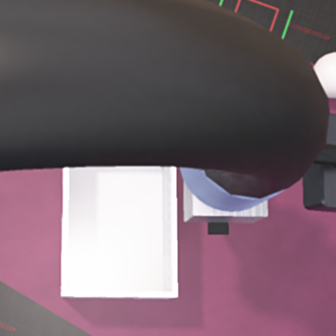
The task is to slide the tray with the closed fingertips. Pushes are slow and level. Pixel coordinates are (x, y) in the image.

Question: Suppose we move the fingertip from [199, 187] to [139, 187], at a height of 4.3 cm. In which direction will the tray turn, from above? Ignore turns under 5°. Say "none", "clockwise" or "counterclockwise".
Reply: counterclockwise

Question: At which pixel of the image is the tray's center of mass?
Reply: [116, 218]
